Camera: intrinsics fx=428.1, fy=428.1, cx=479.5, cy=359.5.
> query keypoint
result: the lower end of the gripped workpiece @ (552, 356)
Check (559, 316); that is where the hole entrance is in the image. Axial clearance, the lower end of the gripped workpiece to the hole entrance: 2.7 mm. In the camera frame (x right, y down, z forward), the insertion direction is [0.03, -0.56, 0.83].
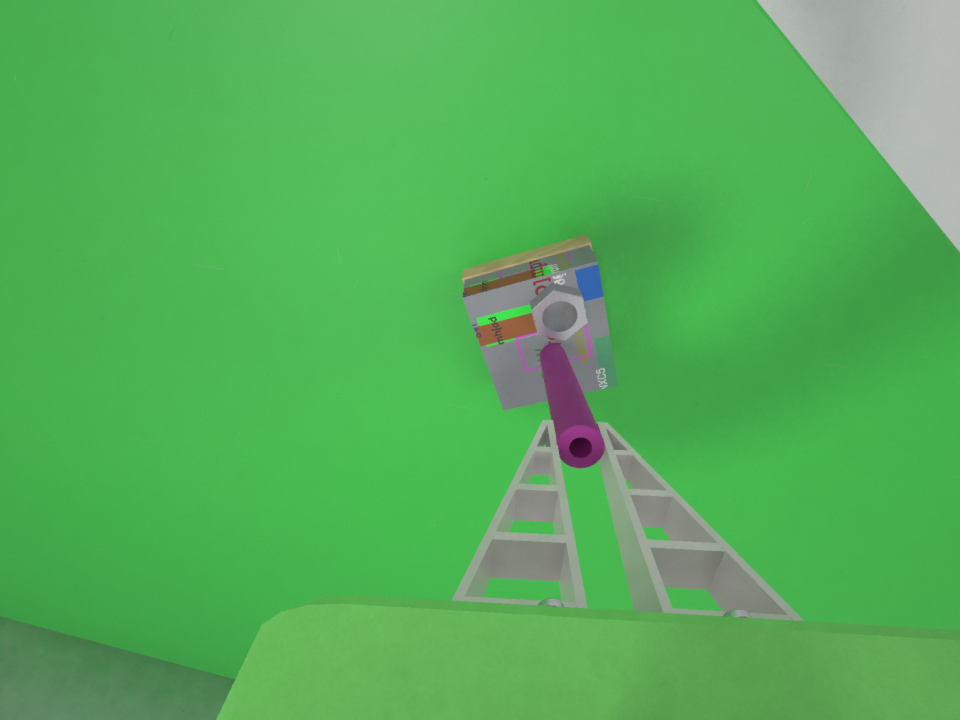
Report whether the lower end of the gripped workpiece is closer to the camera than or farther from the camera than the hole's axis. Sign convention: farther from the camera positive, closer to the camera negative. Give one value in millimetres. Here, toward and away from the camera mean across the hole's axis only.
24
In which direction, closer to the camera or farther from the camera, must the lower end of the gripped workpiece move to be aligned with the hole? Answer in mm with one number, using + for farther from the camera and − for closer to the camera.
-24
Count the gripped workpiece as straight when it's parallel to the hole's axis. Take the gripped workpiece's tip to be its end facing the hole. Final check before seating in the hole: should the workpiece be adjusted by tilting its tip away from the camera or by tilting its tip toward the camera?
It should be adjusted by tilting its tip 19° toward the camera.
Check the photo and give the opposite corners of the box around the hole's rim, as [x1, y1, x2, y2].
[542, 301, 577, 331]
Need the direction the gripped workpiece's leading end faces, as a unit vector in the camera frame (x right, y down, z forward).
[0.09, -0.25, 0.96]
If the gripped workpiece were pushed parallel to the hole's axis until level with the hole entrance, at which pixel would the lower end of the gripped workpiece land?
(552, 353)
